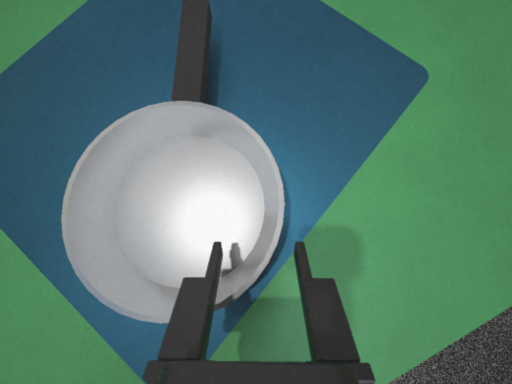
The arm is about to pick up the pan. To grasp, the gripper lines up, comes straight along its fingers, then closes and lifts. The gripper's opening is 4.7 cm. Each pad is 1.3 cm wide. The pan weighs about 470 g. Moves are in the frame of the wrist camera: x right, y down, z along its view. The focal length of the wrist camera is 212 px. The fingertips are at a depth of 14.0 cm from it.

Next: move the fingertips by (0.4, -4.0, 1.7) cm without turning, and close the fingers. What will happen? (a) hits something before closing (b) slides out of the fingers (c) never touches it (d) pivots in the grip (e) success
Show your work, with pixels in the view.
Open fingertips: (232, 186) and (295, 186)
Their height above the table: 2.4 cm
Way in: clear.
The fingers overlap it by 2.3 cm from their tips.
Width at the pads: 0.7 cm
Once gripped, the pads press on it about 10° from head-on.
Weight: about 470 g
Center of mass: (185, 195)
That's more twist than the pads can resist.
Answer: d
